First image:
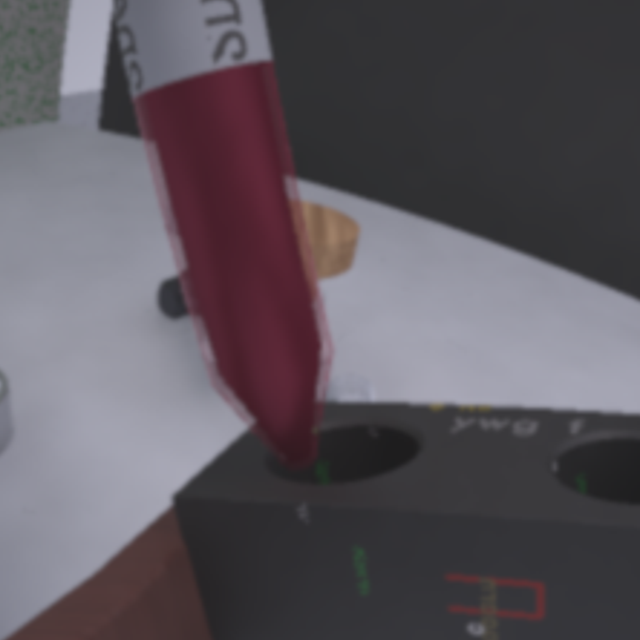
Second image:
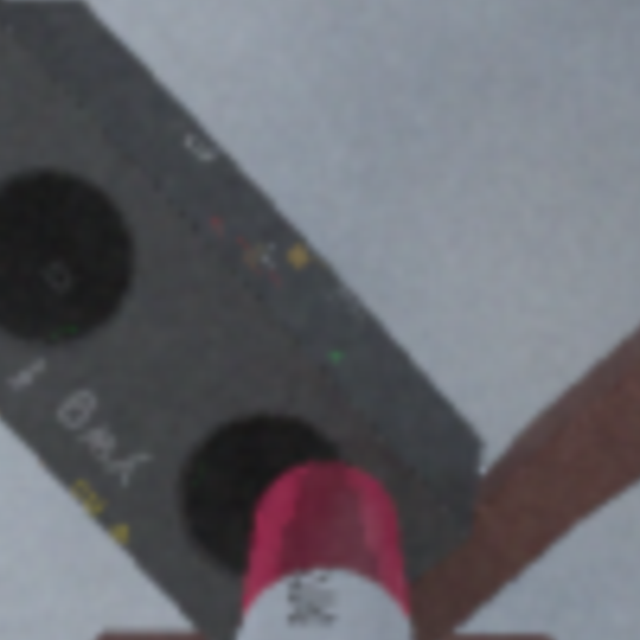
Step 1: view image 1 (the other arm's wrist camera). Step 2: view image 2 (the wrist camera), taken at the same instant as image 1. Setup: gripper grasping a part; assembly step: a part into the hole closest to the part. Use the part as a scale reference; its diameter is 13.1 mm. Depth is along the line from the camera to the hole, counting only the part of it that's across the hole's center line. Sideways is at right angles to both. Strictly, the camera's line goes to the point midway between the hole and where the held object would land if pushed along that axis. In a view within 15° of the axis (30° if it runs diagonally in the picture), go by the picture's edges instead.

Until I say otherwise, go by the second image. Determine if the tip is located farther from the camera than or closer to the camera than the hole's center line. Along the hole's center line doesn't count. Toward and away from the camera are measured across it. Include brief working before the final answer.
The second image: tip at (326, 495), hole at (267, 501)
The first image: tip at (300, 462), hole at (344, 447)
Let g be the gap along the axis, d the offset away from the second image's camera, and s the offset to the right in the second image
s ≈ 4.9 mm
In the second image it looks -3.4 mm out along the axis: 0.31 g + 0.95 d - 0.04 s = -3.4
In the first image it looks -1.0 mm out along the axis: 0.92 g + 0.39 d + 0.02 s = -1.0
Solving: g = 0.3 mm, d = -3.5 mm
So: Closer
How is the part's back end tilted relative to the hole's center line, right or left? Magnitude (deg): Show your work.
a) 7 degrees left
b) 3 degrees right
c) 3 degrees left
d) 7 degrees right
Tip at (326, 495)
30 mm back along its center line: (325, 599)
If it were straight, that would be at (281, 595)
The difference has a component of 41.4 px right
At about 12.35 px/mm, that's 41.4 / 12.35 = 3.4 mm
Its back end leans asin(3.4 / 30) = 7° that way, so its tip points left
So: d
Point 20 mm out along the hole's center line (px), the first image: (324, 275)
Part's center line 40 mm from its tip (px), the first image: (206, 96)
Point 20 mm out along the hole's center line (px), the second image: (231, 564)
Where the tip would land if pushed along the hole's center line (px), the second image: (327, 494)
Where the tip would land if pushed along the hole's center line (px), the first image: (300, 465)
